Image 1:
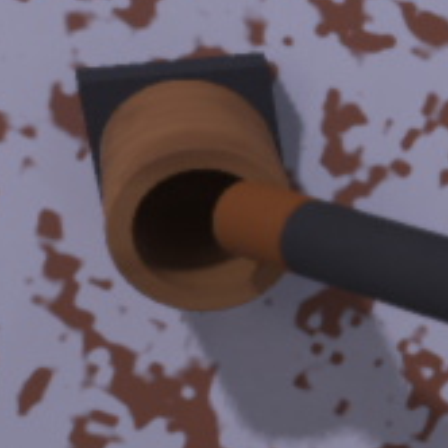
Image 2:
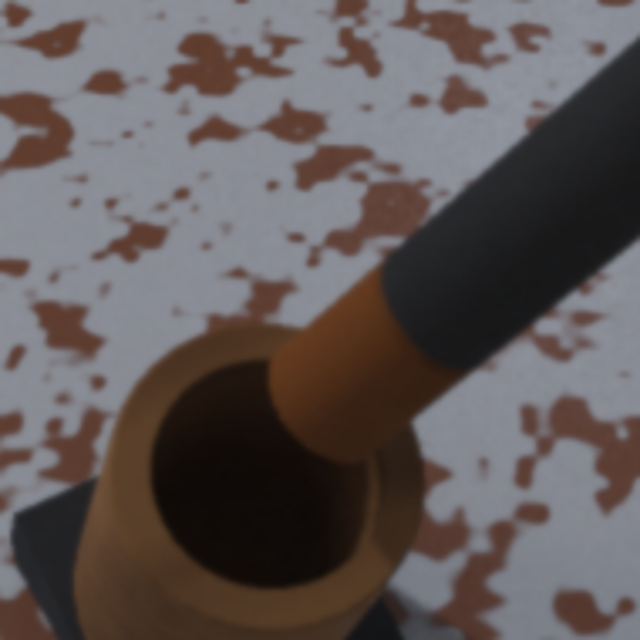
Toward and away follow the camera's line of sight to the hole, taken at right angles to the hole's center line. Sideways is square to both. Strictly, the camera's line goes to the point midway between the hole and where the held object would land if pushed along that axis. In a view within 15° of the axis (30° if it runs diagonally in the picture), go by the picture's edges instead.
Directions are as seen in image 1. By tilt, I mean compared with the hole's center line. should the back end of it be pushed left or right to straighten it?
left
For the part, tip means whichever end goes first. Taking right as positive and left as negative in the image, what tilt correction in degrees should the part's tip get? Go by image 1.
32.8°
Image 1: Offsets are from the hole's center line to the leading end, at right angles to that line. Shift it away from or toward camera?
Away
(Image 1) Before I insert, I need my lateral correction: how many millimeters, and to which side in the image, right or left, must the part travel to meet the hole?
5.3 mm, left
